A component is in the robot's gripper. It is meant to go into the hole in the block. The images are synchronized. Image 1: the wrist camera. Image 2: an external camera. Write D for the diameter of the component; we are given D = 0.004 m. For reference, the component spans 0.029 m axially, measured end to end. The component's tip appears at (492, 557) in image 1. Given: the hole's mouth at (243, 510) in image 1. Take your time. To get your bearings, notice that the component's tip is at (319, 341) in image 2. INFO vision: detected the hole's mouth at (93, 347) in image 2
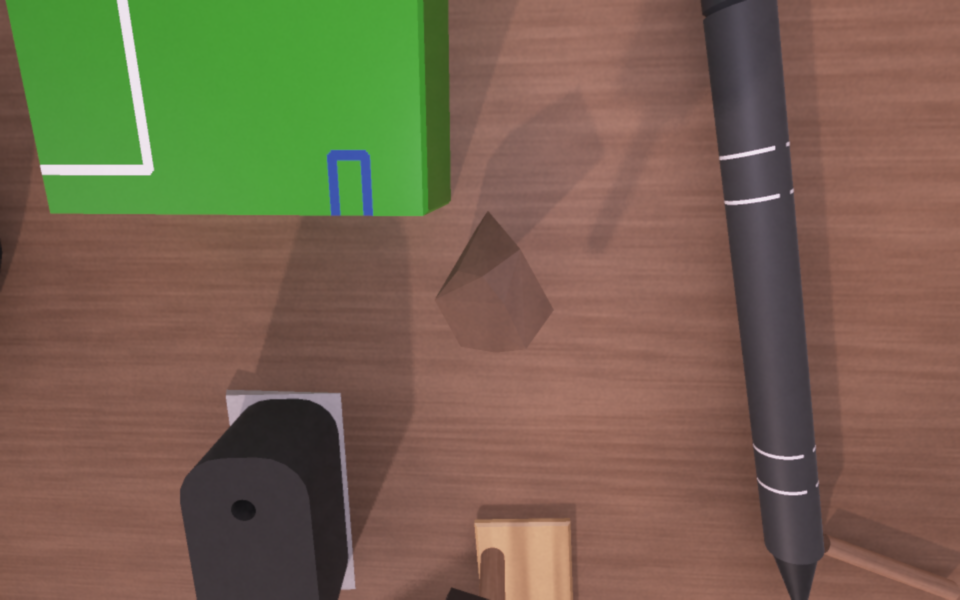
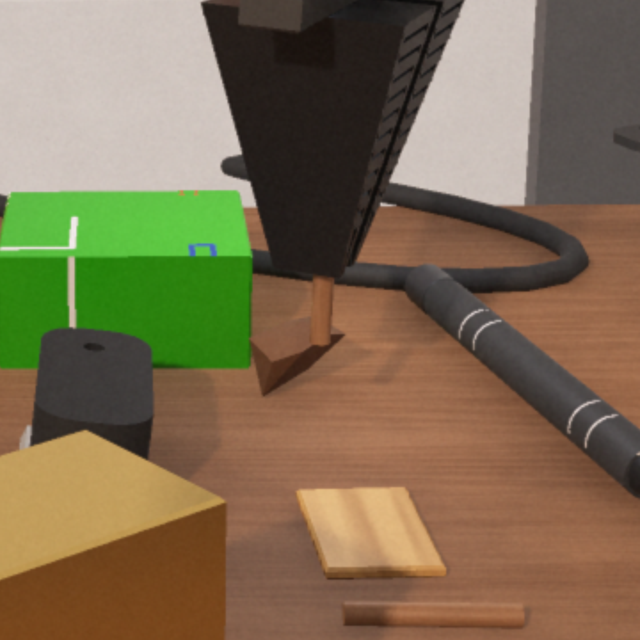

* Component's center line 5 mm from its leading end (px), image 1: (492, 581)
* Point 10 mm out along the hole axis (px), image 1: (217, 551)
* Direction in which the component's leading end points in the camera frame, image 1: [0.04, -0.24, 0.97]
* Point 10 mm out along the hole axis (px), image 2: (99, 300)
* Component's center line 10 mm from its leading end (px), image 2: (322, 293)
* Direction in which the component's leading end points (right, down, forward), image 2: [0.00, 0.96, 0.29]
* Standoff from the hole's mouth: 7.9 mm
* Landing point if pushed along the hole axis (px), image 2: (314, 379)
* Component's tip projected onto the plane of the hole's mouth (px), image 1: (489, 525)

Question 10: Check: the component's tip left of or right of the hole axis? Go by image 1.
Right

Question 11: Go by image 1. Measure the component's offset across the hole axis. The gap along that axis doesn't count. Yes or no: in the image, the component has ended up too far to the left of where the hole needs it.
No

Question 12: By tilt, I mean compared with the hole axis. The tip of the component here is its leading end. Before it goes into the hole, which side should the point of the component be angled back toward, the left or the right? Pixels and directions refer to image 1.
It should be angled back toward the left.

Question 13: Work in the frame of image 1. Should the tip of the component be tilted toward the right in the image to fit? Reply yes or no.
no

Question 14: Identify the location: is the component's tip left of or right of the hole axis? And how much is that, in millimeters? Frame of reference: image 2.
Right, 43.6 mm

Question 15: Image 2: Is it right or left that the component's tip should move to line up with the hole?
Left
